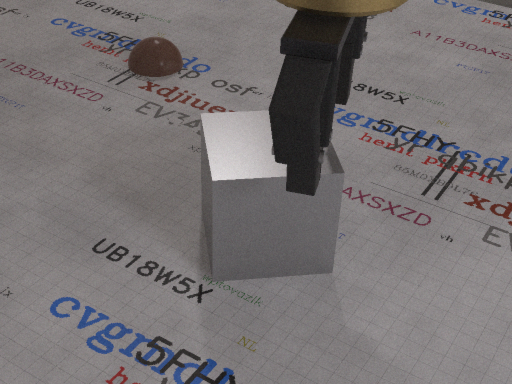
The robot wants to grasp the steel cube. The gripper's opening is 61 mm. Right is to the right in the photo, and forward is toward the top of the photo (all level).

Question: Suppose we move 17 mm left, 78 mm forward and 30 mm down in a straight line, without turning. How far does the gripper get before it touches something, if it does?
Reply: About 46 mm
